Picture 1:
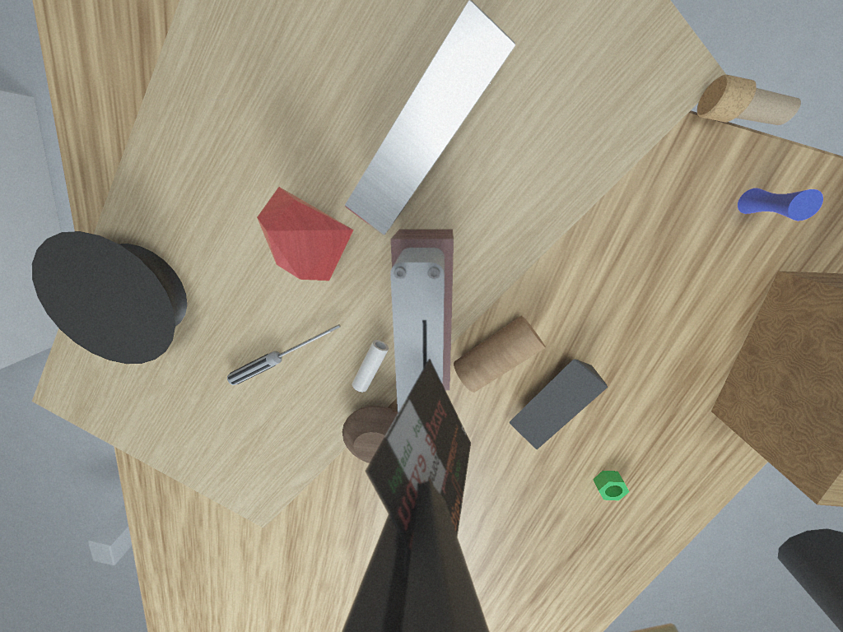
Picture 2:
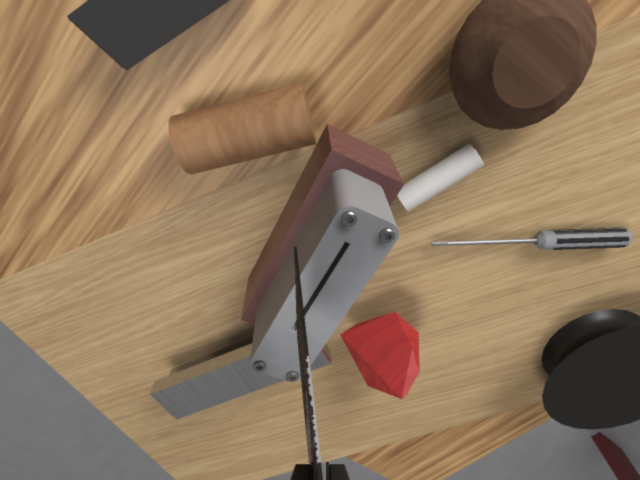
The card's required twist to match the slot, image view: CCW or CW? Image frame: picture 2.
CW
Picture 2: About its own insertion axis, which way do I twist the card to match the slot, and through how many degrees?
Clockwise, through 27 degrees.
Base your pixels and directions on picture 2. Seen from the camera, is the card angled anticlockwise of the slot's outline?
Yes
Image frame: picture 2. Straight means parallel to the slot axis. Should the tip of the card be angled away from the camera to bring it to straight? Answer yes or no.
yes
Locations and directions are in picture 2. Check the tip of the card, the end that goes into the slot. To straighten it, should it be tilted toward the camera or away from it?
Away from it
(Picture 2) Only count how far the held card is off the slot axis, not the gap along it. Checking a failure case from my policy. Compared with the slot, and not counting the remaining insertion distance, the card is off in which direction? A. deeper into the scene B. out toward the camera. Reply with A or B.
B
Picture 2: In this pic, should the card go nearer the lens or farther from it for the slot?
Farther
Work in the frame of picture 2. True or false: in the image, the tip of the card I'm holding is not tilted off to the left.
False
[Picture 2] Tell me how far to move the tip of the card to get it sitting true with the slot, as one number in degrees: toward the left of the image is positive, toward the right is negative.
-5°
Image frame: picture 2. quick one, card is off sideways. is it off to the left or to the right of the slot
to the left
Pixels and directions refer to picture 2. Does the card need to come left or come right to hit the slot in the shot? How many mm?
Right, 9 mm
